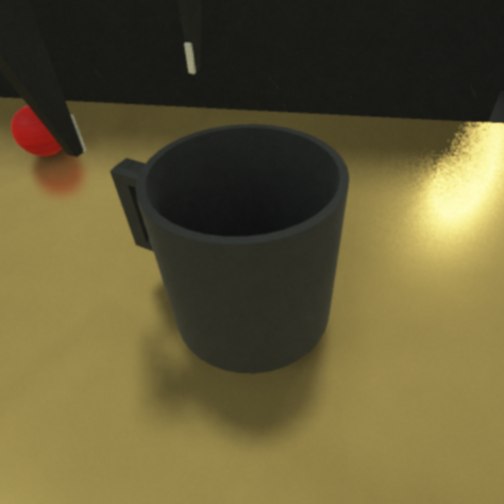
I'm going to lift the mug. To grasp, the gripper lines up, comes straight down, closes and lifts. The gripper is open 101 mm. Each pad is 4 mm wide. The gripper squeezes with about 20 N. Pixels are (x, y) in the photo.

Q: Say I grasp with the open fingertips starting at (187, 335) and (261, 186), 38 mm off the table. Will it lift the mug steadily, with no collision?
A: Yes
